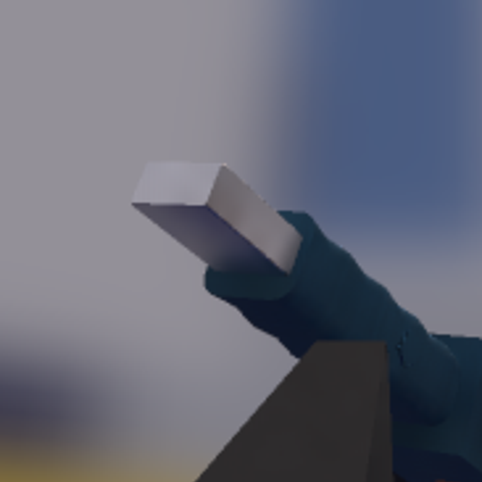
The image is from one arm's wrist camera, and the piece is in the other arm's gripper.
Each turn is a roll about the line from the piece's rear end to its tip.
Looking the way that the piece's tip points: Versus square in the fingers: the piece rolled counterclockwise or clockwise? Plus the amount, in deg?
counterclockwise, 10.0 degrees
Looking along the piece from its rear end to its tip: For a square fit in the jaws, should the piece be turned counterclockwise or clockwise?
clockwise
